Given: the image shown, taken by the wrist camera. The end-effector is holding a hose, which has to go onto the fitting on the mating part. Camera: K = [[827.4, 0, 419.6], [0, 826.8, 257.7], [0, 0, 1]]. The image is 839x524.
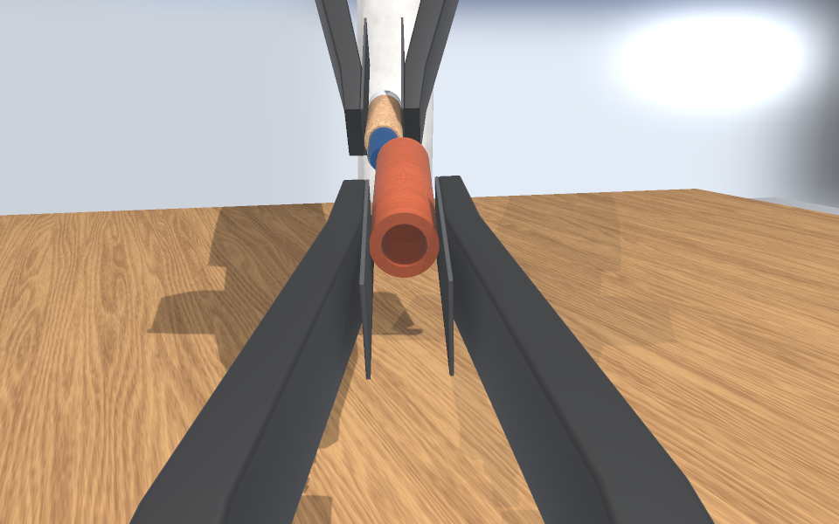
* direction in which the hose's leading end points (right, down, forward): [-0.02, -0.39, 0.92]
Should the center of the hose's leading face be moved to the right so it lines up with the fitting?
no
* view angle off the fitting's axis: 14.9°
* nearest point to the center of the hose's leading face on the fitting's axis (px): (382, 162)
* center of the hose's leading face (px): (402, 162)
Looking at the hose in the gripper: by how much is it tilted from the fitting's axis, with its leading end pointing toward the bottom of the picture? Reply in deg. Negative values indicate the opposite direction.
-1.3
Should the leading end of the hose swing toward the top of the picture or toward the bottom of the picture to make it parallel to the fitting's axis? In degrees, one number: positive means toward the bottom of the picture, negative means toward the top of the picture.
1.3
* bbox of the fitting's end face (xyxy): [370, 147, 395, 172]
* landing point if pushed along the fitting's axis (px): (402, 160)
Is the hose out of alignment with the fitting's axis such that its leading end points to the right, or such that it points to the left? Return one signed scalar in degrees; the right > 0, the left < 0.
0.4
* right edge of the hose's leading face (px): (429, 162)
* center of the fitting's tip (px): (383, 160)
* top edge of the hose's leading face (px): (402, 136)
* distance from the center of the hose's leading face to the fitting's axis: 0.0046 m
